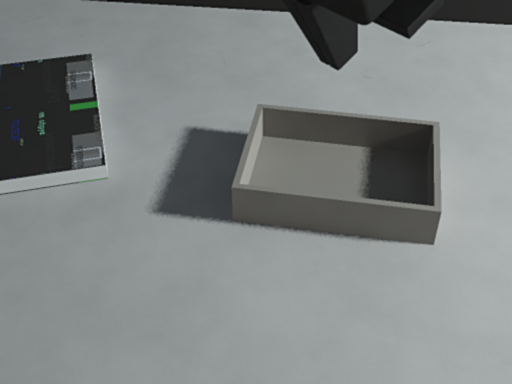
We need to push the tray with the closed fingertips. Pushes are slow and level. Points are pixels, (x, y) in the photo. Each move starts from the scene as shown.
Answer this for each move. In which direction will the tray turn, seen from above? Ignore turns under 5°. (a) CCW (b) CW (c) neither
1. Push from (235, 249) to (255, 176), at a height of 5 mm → b
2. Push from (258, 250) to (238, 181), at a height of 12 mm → b
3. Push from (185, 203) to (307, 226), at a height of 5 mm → a
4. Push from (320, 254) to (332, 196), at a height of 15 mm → c
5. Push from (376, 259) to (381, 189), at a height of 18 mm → a
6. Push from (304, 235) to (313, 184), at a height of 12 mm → b
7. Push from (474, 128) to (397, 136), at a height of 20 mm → a
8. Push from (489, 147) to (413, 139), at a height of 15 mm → a
